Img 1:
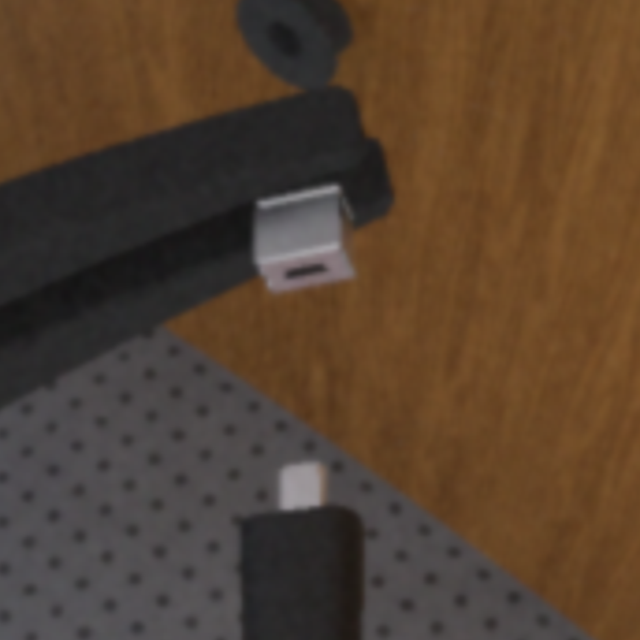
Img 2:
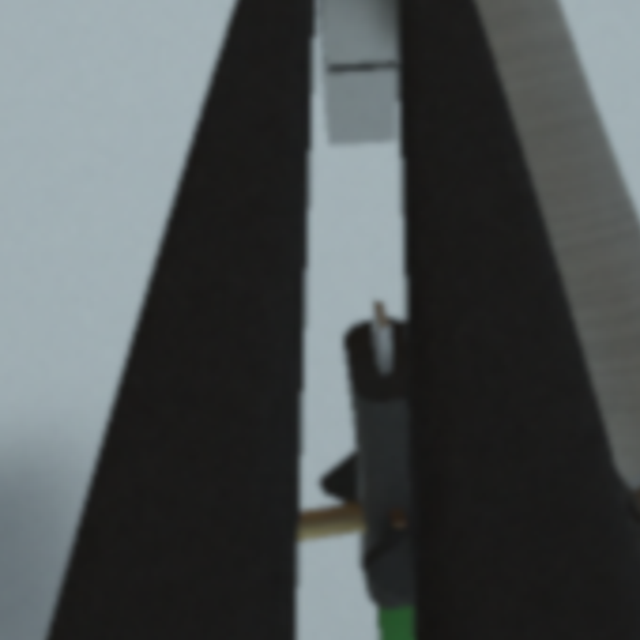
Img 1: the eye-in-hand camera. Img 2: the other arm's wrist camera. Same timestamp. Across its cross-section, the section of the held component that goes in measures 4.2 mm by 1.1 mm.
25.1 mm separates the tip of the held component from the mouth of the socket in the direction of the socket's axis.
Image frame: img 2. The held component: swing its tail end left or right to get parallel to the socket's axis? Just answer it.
Left
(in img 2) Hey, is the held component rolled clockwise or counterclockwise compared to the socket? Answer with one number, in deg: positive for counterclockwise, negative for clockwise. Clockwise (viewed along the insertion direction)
-4
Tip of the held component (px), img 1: x=301, y=467
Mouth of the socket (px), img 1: x=305, y=271
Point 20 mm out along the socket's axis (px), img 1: x=307, y=432
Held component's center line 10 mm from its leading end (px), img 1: x=302, y=562
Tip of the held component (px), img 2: x=381, y=314
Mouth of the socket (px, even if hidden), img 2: x=357, y=112
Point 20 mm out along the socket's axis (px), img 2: x=359, y=279
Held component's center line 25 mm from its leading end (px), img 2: x=388, y=463
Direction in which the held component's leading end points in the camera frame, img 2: [-0.05, -0.82, -0.57]
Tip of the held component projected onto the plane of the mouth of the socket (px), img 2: x=382, y=111
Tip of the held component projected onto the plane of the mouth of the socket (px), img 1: x=299, y=258
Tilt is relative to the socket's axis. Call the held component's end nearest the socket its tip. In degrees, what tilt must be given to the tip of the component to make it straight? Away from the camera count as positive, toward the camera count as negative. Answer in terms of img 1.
-2°
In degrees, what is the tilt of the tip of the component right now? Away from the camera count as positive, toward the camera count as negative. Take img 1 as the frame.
+2°
